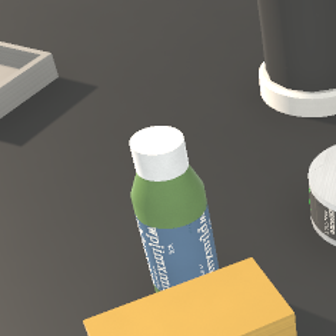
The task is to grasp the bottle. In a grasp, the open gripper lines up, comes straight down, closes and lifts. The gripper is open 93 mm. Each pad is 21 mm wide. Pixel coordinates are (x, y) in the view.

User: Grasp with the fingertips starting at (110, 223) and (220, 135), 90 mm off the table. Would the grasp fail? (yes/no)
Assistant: no
